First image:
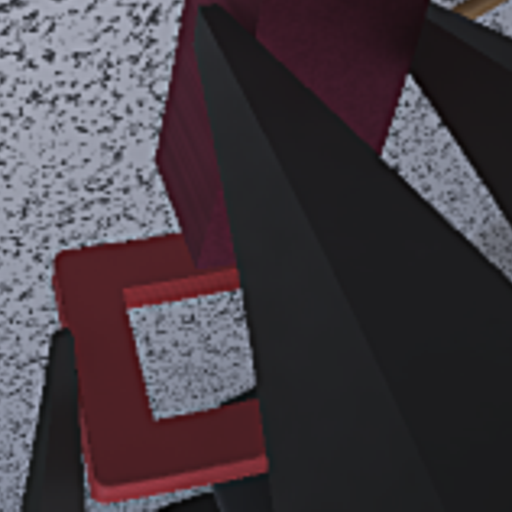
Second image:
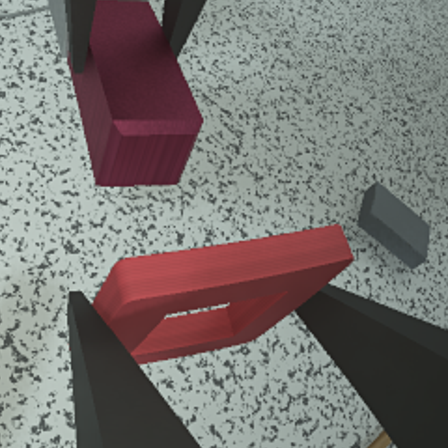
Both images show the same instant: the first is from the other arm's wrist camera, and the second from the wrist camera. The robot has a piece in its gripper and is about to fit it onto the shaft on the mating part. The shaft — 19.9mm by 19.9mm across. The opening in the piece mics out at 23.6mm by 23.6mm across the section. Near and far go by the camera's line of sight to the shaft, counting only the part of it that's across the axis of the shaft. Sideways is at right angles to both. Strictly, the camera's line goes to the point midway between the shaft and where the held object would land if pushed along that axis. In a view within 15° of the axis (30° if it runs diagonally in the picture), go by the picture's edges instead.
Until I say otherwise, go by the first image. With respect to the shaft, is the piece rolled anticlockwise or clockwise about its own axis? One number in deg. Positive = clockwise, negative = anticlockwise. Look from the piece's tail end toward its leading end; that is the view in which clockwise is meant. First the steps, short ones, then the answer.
Across its leading end, its midline runs from (73, 361) to (347, 307)
Matched to the shaft, that would run from (73, 362) to (346, 306)
So it's rolled about 0°
So: 0
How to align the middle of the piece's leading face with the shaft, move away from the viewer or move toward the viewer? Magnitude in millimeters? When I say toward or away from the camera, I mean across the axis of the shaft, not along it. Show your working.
The first image: leading end at (215, 337), shaft at (245, 213)
The second image: leading end at (196, 293), shaft at (150, 161)
Let g be the gap along the axis, d the offset away from the first image's camera, and s the offset to the right in the first image
s ≈ 1.5 mm
In the first image it looks 19.3 mm out along the axis: 0.74 g - 0.68 d + 0.01 s = 19.3
In the second image it looks 25.8 mm out along the axis: 0.78 g + 0.63 d - 0.06 s = 25.8
Solving: g = 29.9 mm, d = 4.1 mm
So: Toward, 4.1 mm
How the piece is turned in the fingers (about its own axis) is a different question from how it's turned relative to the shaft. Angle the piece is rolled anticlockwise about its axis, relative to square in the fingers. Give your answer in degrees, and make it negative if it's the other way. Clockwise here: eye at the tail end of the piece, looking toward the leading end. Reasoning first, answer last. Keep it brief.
Across its leading end, its midline runs from (73, 361) to (347, 307)
Square in the fingers, that would run from (74, 366) to (345, 303)
So it's rolled about 2° anticlockwise
So: 2
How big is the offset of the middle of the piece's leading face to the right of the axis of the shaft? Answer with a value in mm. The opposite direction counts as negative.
1.5
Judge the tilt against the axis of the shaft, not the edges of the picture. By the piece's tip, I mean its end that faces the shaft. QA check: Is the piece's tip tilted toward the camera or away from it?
The tip is tilted 8° toward the camera.
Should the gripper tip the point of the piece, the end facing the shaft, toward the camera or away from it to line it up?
Away from it
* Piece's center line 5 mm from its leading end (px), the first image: (210, 353)
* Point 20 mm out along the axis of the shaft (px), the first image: (213, 312)
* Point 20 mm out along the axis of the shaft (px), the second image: (173, 241)
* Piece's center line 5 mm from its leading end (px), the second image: (203, 319)
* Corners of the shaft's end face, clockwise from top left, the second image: (122, 135), (195, 134), (174, 185), (107, 186)
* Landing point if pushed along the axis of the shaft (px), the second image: (161, 170)
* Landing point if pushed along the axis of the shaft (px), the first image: (262, 195)
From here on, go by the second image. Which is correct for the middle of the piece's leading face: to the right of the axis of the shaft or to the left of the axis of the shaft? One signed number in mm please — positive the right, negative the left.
1.8
